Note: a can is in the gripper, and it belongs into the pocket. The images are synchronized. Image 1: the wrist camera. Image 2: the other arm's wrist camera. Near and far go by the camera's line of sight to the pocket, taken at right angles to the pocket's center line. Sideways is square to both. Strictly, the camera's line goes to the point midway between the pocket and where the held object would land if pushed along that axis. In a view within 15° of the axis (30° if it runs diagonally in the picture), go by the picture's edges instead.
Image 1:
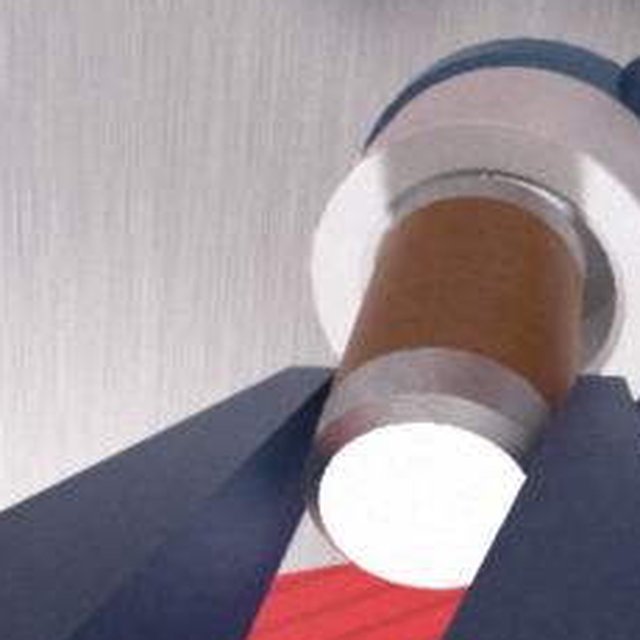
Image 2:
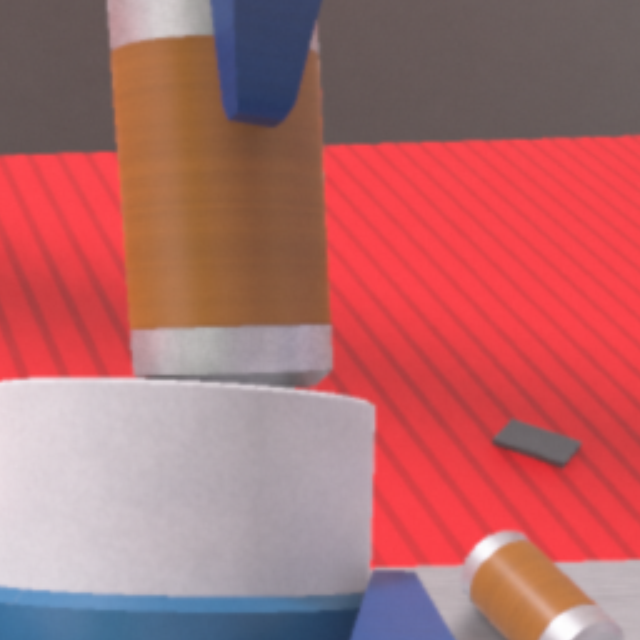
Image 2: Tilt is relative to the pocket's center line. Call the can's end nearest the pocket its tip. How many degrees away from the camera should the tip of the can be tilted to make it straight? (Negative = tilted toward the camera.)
-7°

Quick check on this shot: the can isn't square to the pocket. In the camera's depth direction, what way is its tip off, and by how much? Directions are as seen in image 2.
Away from the camera, 7°

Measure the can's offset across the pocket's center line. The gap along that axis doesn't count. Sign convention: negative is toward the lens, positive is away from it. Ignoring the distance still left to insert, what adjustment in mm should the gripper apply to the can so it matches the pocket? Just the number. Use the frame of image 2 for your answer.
-1.6

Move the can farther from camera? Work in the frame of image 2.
No

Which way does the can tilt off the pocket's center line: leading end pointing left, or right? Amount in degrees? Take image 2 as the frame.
right, 5°
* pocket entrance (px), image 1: (492, 295)
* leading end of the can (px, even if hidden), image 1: (487, 256)
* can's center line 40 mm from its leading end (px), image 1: (439, 460)
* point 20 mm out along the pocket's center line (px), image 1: (454, 370)
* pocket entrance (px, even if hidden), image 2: (187, 397)
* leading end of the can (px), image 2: (235, 388)
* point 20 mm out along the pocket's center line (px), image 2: (191, 227)
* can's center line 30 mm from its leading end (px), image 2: (220, 128)
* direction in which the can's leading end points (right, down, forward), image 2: [0.03, 0.99, 0.17]
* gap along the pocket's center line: 1.6 mm
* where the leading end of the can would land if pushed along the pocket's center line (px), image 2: (234, 401)
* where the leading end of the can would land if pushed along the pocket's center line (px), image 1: (489, 251)

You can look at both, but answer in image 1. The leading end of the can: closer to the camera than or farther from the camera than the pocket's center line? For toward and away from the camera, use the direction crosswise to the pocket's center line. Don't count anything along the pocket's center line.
closer

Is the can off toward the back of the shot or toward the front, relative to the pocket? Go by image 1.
Toward the front
